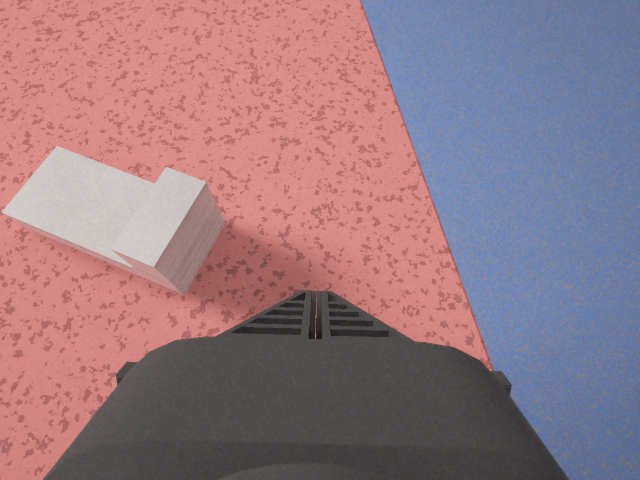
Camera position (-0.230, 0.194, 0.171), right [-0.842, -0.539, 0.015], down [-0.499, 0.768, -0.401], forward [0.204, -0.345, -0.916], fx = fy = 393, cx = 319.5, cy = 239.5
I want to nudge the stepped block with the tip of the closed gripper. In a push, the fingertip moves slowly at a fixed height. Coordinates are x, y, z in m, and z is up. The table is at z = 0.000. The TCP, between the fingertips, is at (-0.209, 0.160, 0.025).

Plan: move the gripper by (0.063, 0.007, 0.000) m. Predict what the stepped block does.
It slides along with almost no turn.

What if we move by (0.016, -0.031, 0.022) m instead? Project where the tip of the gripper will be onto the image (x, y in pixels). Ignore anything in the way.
(325, 187)

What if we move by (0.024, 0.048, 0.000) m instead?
(184, 369)

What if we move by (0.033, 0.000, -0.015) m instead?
(251, 264)

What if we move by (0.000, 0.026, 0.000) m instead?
(276, 356)
